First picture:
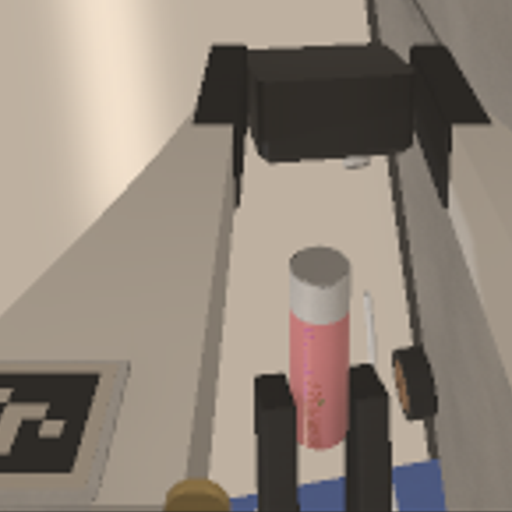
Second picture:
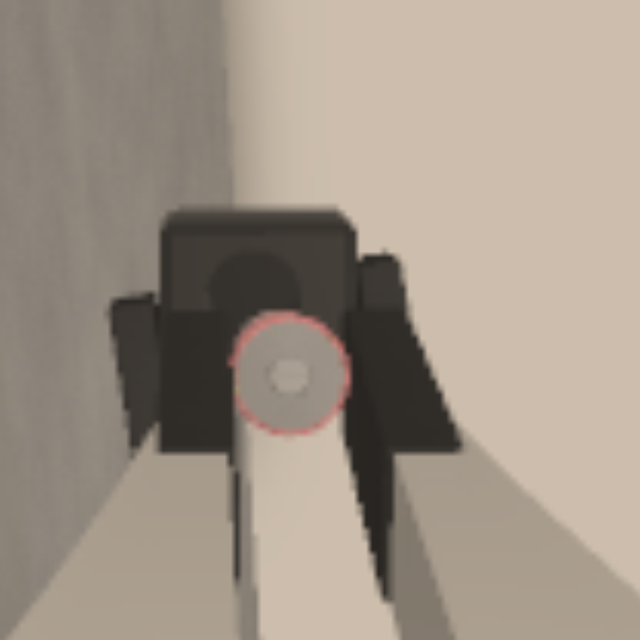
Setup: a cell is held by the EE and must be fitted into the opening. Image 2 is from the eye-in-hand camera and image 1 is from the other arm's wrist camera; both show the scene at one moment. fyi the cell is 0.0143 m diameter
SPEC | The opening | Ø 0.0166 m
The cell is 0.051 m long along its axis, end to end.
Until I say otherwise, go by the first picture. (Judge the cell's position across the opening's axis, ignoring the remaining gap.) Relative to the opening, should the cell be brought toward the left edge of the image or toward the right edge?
It should be brought toward the right edge.
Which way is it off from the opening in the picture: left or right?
Left
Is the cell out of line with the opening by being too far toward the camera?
Yes
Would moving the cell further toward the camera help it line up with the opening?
No
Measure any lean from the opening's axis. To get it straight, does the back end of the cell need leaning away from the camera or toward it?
Toward the camera
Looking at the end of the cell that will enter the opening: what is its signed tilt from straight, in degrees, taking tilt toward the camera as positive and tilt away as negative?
9.9°
